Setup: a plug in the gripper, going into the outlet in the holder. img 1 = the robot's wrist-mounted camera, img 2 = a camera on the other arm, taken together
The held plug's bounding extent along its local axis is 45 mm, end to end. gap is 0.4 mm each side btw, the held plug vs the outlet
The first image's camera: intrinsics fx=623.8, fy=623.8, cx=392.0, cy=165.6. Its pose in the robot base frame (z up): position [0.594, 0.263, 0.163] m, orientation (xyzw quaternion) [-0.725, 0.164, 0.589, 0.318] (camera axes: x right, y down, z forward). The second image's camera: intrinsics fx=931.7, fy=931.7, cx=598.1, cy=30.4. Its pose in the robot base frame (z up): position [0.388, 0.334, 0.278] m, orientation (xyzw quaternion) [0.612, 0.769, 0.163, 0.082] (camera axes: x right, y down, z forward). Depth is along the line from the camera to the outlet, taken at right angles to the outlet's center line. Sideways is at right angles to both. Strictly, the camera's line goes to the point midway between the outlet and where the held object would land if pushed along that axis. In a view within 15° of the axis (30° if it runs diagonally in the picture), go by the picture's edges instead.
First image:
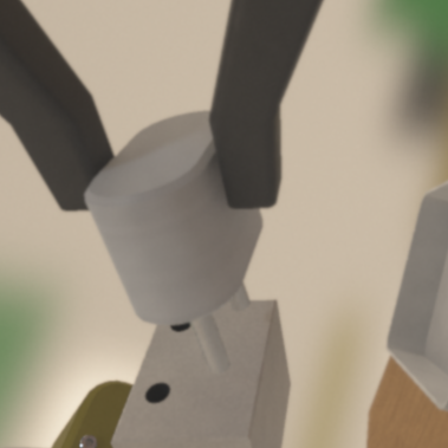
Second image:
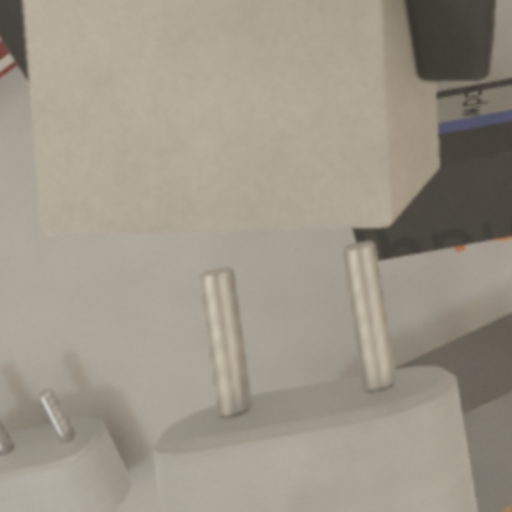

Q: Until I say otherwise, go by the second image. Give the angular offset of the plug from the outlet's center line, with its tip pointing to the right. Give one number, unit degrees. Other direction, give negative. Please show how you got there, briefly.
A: Tip at [286, 256]
30 mm back along its center line: [320, 492]
If it were straight, that would be at [299, 478]
The difference has a component of 19.9 px to the right
At about 8.2 px/mm, that's 19.9 / 8.2 = 2.4 mm
Its tail end leans asin(2.4 / 30) = 5° that way, so its tip points to the left
Final answer: -5
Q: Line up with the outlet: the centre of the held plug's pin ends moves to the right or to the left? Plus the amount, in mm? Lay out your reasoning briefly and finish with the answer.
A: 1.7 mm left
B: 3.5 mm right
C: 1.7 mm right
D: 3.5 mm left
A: Tip at [286, 256], outlet at [253, 217]
Gap along the axis ≈ 9.4 mm
Pushed straight in, it lands at [282, 185]
Its miss has a component of 30.5 px to the right
Scale that way ≈ 8.77 px/mm
Offset = 30.5 / 8.77 = 3.5 mm
Final answer: D
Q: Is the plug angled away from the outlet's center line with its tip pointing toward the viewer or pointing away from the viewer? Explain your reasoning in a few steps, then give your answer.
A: Tip at [286, 256]
30 mm back along its center line: [320, 492]
If it were straight, that would be at [299, 478]
The difference has a component of 23.4 px toward the viewer
At about 3.93 px/mm, that's 23.4 / 3.93 = 6.0 mm
Its tail end leans asin(6.0 / 30) = 12° that way, so its tip points away from the viewer
Final answer: Away
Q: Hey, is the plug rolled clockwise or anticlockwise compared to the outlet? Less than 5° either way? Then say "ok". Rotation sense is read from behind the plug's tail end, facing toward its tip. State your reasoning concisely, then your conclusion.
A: Across its tip, its midline runs from [199, 272] to [373, 241]
Matched to the outlet, that would run from [199, 272] to [373, 241]
So it's rolled about 0°
Final answer: ok
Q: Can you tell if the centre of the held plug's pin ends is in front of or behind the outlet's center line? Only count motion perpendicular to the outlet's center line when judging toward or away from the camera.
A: Behind
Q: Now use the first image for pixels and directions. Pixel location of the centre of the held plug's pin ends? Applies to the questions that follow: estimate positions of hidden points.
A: [231, 335]
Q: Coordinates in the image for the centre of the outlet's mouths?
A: [170, 356]
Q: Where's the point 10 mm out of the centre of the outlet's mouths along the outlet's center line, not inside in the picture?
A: [160, 326]
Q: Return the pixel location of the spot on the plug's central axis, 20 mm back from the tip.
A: [203, 258]
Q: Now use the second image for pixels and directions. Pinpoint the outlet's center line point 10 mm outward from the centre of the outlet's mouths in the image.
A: [258, 304]
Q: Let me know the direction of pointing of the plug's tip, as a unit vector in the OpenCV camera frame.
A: [-0.18, -0.98, 0.09]
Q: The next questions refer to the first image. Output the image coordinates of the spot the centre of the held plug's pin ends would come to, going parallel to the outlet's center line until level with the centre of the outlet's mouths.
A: [238, 363]
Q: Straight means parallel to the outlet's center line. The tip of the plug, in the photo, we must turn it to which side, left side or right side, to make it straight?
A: left
